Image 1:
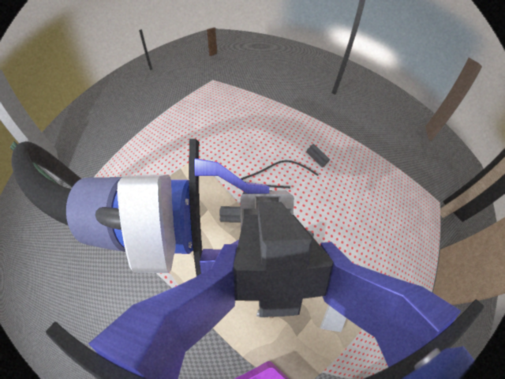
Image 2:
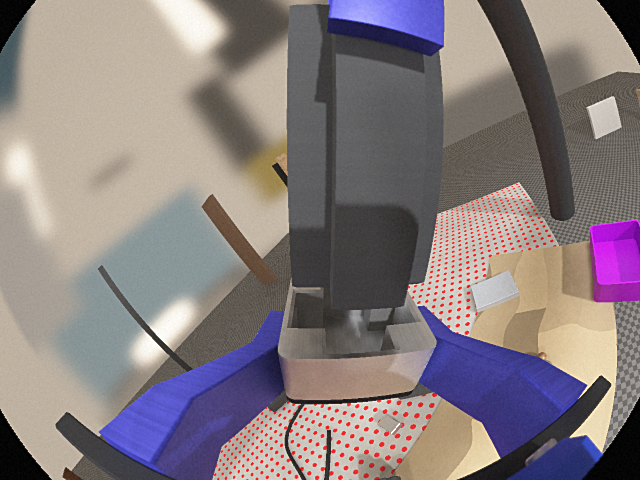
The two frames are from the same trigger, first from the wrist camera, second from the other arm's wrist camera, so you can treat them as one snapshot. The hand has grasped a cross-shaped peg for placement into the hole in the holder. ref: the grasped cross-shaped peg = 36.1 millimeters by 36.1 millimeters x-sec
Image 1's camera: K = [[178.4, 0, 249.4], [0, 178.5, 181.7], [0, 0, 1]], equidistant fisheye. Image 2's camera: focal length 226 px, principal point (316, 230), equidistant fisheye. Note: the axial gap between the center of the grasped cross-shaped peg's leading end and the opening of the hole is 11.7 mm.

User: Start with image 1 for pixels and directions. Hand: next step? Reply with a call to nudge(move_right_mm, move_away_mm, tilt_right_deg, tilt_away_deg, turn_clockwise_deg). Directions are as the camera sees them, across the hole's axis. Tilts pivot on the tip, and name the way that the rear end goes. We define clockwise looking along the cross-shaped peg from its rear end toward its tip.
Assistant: nudge(-0.4, -0.4, 0, 0, 0)
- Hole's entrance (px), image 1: (267, 220)
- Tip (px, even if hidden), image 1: (268, 225)
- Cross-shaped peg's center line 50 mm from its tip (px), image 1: (277, 257)
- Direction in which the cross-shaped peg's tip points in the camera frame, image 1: [0.02, -0.07, 1.00]
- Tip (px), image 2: (356, 273)
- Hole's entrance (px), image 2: (352, 306)
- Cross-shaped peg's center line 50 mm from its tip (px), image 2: (363, 93)
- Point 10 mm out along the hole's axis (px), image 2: (355, 279)
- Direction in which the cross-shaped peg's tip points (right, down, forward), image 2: [0.00, 0.95, 0.32]
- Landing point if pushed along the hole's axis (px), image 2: (353, 305)
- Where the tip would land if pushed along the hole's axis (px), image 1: (267, 220)
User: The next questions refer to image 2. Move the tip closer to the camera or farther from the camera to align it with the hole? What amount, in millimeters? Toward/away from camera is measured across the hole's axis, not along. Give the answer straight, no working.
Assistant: Closer, 0.5 mm
